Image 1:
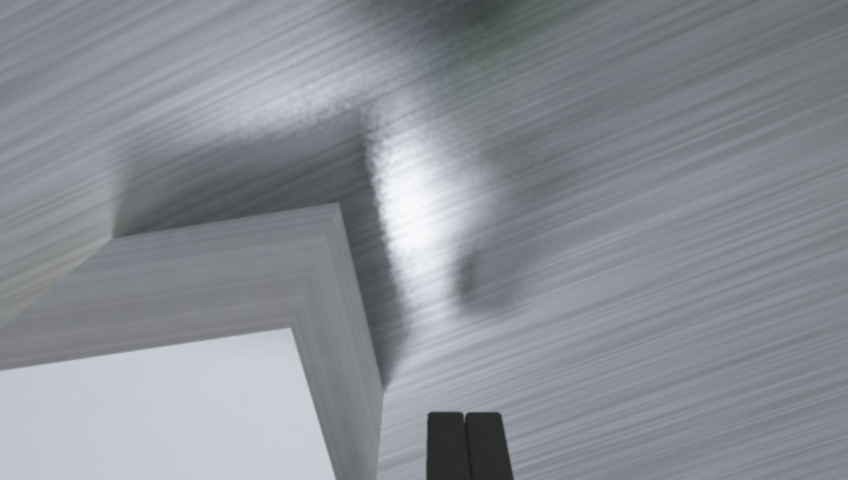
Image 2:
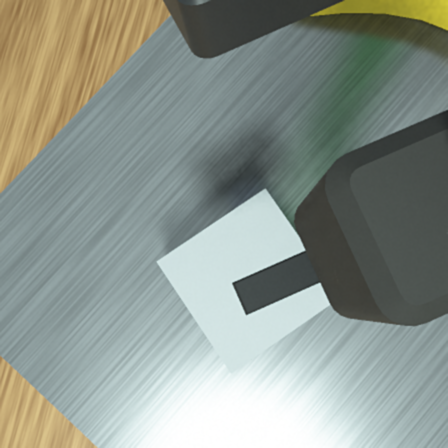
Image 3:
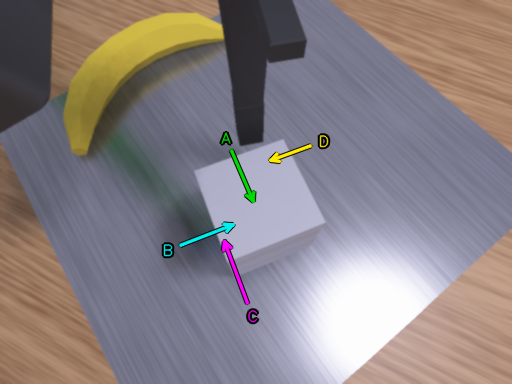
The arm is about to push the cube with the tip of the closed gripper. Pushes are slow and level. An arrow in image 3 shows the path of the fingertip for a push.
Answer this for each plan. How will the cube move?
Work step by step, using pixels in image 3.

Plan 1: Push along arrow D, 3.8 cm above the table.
Center of mass: (257, 212)
Path: (310, 145) to (270, 160)
Looking along the push, its line passes 2.7 cm right of the center of mass.
Pushing on the right turns it counterclockwise.
Answer: It slides, and turns counterclockwise by about 15° (seen from above).
